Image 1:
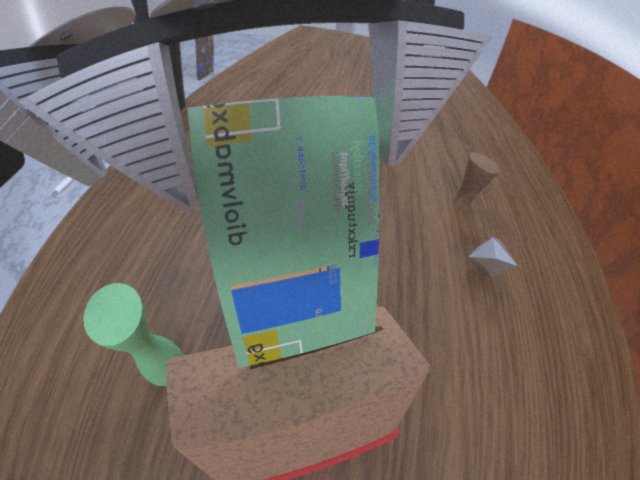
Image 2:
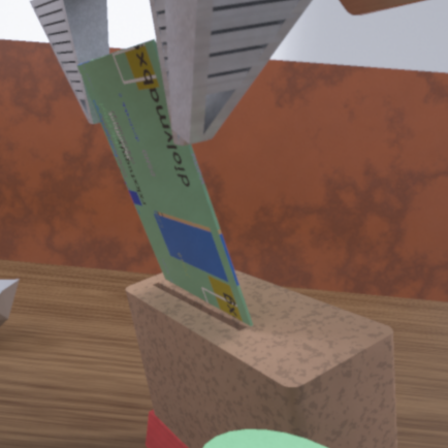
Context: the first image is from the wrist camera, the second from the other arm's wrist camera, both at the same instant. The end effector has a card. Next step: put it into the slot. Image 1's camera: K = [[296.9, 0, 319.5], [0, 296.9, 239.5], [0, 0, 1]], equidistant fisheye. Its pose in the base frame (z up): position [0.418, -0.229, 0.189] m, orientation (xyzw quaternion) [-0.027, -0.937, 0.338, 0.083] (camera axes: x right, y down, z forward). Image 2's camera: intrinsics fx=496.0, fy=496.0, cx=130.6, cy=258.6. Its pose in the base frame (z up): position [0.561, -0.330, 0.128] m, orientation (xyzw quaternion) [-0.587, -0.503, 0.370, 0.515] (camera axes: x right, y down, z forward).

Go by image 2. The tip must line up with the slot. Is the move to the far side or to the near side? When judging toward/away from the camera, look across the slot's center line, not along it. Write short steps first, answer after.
Image 2: tip at (203, 299), slot at (193, 302)
Image 1: tip at (310, 350), slot at (320, 347)
Let g be the gap along the axis, d the offset away from image 2's camera, and s the offset to the right in image 2
s ≈ 3.8 mm
In image 2 it looks 0.5 mm out along the axis: 0.9 g + 0.43 d - 0.01 s = 0.5
In image 1 it looks -3.8 mm across the axis (right is positive): 0.99 d - 0.12 s = -3.8
Solving: g = 2.2 mm, d = -3.4 mm
=> far side

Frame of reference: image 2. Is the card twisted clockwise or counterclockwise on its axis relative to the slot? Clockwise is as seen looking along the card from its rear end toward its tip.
clockwise

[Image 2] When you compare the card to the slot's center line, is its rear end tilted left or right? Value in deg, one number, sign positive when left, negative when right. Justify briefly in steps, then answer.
Tip at (203, 299)
50 mm back along its center line: (153, 170)
If it were straight, that would be at (178, 159)
The difference has a component of 26.2 px left
At about 3.19 px/mm, that's 26.2 / 3.19 = 8.2 mm
Its rear end leans asin(8.2 / 50) = 9° that way, so its tip points right
=> 9

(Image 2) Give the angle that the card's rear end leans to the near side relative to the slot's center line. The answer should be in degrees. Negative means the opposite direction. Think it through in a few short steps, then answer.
If it were straight, the card would be seen about 64° from end-on
It's seen about 59° from end-on
Its rear end leans 64 - 59 = 5° to the near side, so its tip points to the far side
=> 5
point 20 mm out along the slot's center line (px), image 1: (321, 312)
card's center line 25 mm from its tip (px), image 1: (304, 295)
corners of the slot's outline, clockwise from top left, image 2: (152, 284), (157, 282), (246, 326), (239, 330)
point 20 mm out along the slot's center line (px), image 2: (183, 251)
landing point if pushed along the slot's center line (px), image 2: (204, 305)
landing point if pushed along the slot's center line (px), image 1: (310, 353)

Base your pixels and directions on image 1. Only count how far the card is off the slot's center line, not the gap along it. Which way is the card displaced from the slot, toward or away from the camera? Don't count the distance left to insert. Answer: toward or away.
toward

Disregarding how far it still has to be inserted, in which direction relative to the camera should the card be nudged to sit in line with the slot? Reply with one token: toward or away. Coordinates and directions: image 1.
away
